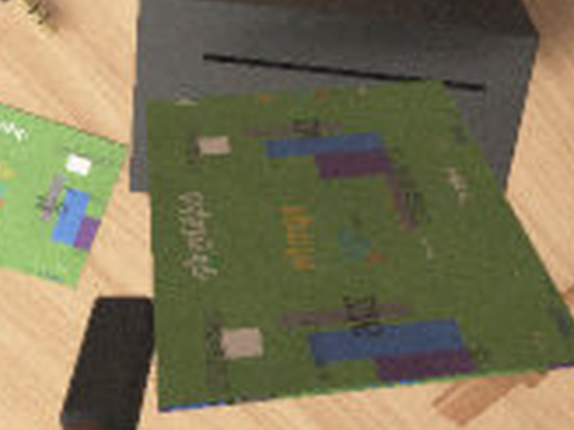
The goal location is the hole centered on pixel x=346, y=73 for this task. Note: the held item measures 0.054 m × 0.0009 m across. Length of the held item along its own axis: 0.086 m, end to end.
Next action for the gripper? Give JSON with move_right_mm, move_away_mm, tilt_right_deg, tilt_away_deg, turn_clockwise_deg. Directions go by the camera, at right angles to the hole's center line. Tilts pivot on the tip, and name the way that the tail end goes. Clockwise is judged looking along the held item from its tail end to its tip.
{"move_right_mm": 9.5, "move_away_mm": 0.7, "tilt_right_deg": -7, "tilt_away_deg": -2, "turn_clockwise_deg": 8}
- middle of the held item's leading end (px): (296, 92)
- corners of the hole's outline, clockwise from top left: (207, 53), (483, 84), (481, 91), (206, 60)
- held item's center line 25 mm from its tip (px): (314, 155)
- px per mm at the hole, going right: 5.3
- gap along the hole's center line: 9.9 mm
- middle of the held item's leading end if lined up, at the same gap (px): (348, 93)
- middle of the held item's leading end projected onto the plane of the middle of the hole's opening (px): (296, 71)
